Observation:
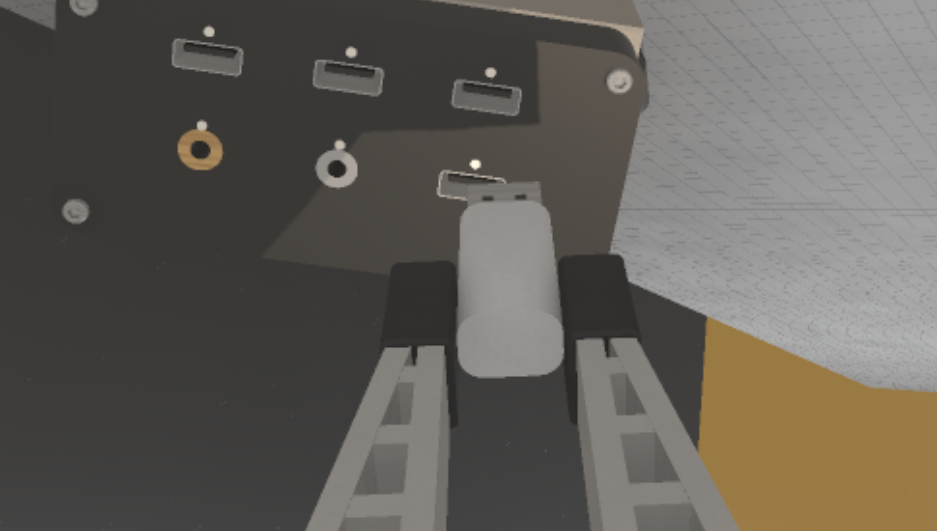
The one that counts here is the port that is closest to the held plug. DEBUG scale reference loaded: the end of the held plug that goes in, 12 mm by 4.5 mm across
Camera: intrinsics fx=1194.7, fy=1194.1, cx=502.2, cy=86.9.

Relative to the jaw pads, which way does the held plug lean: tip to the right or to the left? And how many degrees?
0°
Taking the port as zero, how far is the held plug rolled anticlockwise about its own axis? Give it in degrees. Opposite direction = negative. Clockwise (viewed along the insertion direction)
11
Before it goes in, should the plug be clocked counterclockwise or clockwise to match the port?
clockwise
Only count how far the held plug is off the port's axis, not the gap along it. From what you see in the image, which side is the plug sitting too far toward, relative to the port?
The right
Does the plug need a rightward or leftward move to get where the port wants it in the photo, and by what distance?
Leftward, 2.7 mm
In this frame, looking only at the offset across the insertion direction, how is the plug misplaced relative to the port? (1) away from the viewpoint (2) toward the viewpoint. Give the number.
1
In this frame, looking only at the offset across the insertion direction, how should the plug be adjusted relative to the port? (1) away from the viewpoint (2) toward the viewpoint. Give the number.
2
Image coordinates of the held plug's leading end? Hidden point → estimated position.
[504, 194]
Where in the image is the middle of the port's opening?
[486, 97]
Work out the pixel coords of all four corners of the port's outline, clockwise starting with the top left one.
[456, 80], [520, 90], [516, 114], [452, 105]
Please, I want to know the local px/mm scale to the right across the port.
5.1
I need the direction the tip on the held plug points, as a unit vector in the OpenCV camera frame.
[-0.02, -0.36, 0.93]
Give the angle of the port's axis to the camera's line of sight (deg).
22
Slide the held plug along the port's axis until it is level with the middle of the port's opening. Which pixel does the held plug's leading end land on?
[500, 107]
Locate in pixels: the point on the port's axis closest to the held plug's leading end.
[487, 183]
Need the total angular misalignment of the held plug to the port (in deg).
0
